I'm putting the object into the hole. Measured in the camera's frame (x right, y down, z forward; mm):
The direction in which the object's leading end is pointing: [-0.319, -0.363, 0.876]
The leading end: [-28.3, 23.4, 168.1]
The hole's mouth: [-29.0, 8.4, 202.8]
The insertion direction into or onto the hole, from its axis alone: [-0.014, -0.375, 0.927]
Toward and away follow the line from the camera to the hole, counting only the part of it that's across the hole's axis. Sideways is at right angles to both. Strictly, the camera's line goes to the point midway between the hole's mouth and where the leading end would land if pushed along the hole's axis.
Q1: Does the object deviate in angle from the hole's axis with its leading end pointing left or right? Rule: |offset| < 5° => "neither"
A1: left
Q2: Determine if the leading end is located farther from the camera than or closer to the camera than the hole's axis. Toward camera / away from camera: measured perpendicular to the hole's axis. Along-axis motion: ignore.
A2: farther
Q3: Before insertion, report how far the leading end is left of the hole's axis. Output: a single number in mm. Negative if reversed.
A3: -0.4
